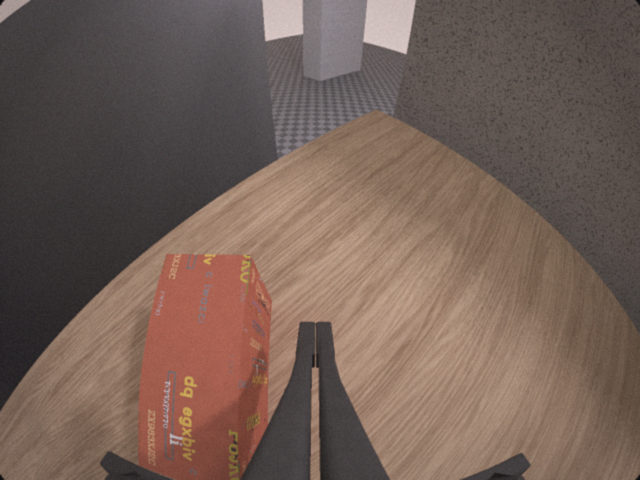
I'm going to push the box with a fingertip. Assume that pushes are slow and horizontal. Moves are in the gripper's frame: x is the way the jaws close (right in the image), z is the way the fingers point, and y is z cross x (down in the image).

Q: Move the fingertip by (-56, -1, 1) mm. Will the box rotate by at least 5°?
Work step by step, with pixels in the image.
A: The push goes from (315, 328) to (222, 321).
In the image, it goes mostly left.
The center of mass is at (214, 371). Projected to the push's height, it's at (201, 369).
The push's line passes above the center of mass.
Pushing left, above the center of mass, turns it counterclockwise.
Answer: Yes

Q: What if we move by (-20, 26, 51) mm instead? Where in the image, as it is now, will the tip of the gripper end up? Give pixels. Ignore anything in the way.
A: (290, 324)

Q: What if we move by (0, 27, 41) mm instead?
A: (315, 331)

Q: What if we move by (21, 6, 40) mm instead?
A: (344, 308)
